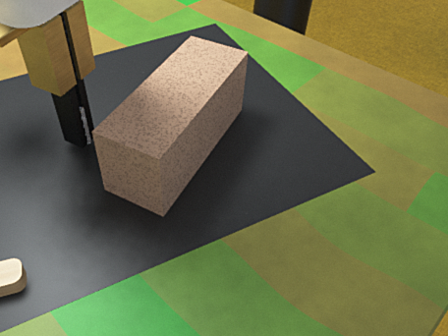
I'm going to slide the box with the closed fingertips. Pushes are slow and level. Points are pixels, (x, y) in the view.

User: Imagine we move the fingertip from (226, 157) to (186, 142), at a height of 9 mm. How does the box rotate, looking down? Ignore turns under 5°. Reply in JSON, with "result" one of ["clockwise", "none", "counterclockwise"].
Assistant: {"result": "none"}
